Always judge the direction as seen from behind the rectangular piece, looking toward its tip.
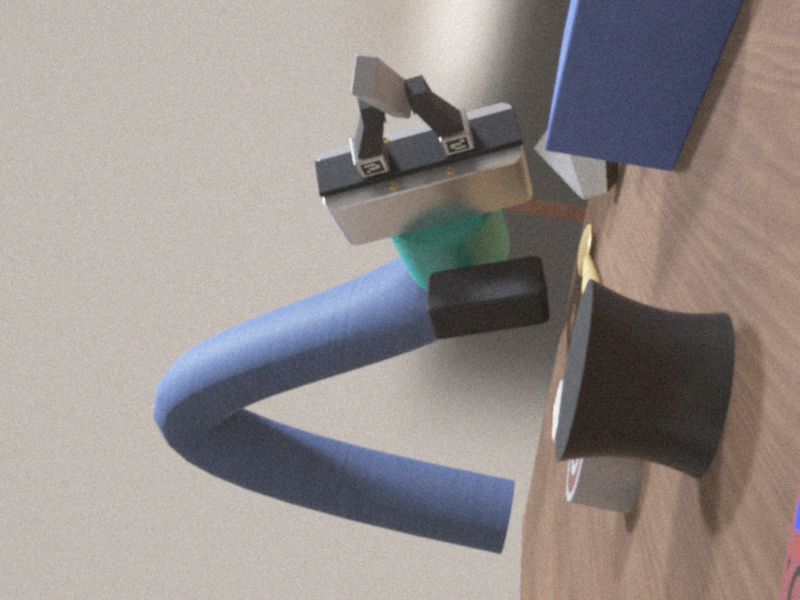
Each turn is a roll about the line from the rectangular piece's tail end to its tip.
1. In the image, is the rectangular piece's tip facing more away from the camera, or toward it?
Toward
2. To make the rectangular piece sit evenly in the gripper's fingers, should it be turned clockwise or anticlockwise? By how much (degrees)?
Clockwise, 23°
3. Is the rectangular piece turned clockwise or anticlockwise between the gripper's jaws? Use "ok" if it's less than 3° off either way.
Anticlockwise
